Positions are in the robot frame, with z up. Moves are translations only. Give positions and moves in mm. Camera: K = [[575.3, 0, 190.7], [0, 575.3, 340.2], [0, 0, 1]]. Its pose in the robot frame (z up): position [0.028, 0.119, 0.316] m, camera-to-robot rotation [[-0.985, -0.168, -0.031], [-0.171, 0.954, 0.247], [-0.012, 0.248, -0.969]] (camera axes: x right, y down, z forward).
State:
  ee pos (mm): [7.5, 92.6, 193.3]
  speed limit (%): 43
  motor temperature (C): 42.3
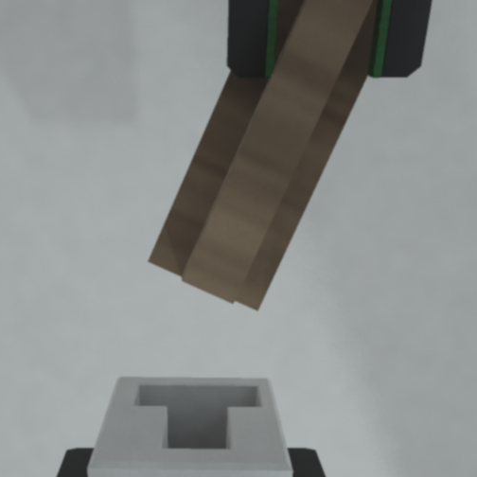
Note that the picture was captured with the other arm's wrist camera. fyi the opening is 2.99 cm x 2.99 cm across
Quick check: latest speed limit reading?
43%
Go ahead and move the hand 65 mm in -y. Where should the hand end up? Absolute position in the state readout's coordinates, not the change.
[7.5, 27.6, 193.3]
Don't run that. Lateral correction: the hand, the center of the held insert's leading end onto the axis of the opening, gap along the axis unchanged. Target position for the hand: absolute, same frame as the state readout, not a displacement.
[9.0, 92.7, 191.8]
